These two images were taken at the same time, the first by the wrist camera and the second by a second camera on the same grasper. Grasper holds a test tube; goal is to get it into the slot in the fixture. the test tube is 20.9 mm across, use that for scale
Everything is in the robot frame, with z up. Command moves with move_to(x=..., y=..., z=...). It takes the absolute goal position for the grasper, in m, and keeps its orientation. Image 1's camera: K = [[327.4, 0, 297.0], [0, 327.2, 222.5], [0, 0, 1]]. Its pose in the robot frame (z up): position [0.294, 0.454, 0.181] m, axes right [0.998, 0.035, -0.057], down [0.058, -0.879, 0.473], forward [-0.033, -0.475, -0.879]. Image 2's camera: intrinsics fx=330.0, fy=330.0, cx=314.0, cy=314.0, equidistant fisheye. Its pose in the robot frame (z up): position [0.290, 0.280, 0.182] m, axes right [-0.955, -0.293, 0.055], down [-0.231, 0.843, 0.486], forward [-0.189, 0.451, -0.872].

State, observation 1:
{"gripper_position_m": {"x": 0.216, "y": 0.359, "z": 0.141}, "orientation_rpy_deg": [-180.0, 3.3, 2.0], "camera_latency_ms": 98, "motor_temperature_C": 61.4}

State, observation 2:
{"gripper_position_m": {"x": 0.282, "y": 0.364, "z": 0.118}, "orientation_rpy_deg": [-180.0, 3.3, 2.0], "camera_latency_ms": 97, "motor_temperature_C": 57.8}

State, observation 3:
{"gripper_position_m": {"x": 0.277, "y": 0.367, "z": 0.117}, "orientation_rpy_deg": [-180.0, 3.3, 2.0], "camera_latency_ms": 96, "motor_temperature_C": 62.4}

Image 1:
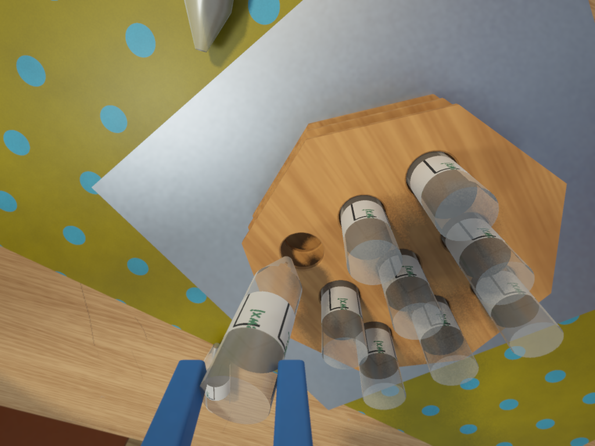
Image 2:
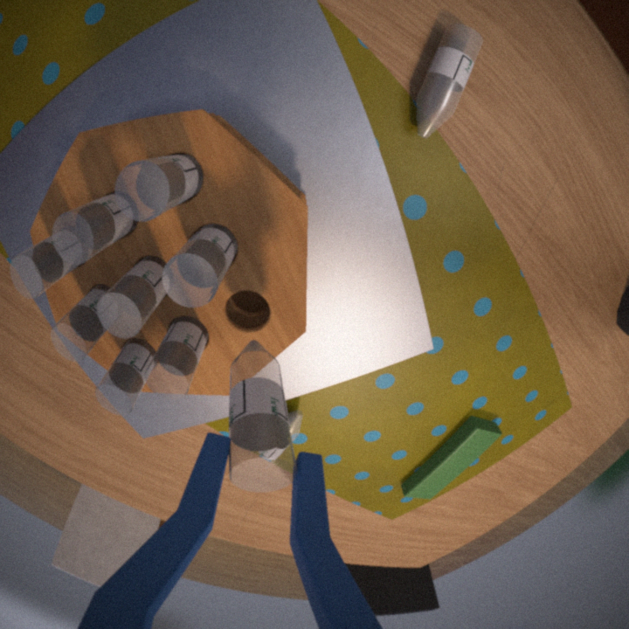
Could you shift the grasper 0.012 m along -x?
move_to(x=0.265, y=0.367, z=0.117)

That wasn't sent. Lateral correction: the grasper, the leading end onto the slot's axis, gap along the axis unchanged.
move_to(x=0.283, y=0.361, z=0.117)

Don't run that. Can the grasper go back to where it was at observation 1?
move_to(x=0.216, y=0.359, z=0.141)

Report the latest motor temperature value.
62.4 C
